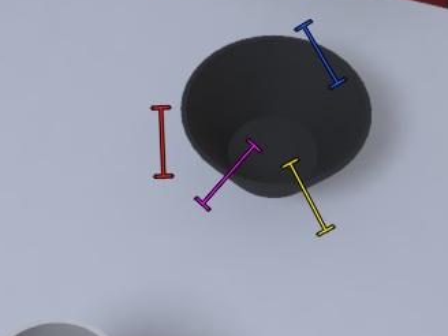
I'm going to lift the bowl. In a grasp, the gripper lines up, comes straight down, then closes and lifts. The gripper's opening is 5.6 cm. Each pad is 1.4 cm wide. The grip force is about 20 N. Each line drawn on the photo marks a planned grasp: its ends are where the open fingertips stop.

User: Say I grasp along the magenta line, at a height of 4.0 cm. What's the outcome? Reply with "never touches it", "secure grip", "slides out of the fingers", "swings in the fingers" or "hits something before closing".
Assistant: swings in the fingers
